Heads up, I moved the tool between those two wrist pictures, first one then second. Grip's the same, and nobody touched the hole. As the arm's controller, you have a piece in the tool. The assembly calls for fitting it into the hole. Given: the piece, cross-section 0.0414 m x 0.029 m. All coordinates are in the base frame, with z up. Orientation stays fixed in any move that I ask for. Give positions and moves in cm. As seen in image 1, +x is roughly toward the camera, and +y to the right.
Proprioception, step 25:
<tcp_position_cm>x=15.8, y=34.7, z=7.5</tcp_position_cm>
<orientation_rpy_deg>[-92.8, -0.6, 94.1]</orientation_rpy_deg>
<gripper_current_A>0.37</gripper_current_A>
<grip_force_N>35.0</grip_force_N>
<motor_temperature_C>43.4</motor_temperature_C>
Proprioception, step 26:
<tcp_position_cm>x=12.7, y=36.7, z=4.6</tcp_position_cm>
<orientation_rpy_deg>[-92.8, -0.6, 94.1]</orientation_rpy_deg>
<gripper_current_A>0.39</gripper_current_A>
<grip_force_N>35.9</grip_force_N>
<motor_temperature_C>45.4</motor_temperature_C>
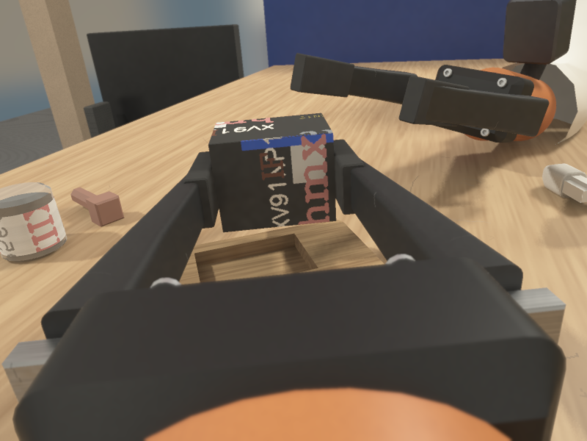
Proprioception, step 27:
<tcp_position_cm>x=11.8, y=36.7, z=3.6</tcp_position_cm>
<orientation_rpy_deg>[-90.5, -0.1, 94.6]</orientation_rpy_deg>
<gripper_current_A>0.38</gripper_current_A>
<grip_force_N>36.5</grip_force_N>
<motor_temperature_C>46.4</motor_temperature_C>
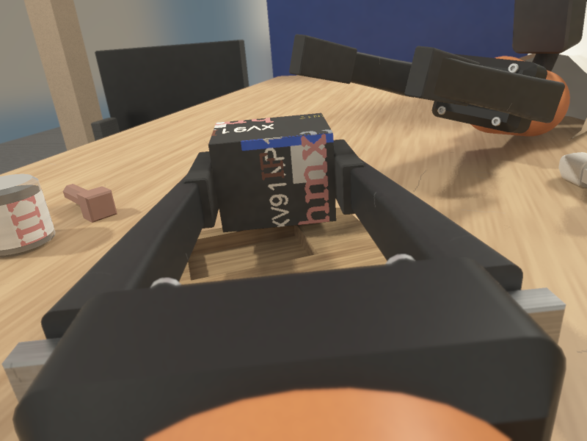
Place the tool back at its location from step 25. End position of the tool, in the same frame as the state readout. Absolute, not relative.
x=15.8, y=34.7, z=7.5

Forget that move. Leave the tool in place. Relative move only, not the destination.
x=0.0, y=0.0, z=0.0
